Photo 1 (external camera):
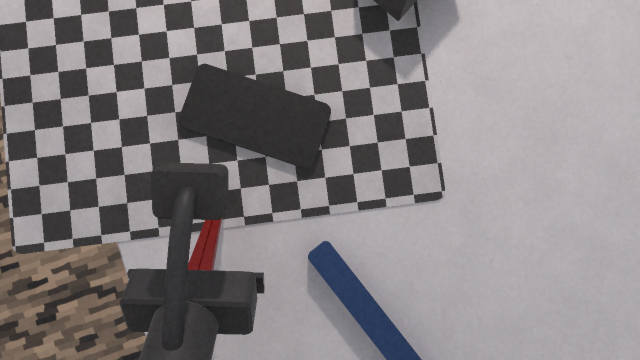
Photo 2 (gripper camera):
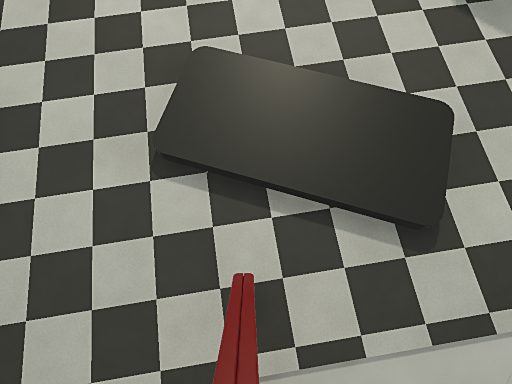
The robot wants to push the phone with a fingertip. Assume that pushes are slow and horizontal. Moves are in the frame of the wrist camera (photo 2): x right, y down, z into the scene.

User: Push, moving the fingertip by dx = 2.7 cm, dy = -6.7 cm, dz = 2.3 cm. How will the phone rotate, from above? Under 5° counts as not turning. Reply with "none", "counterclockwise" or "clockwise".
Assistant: none
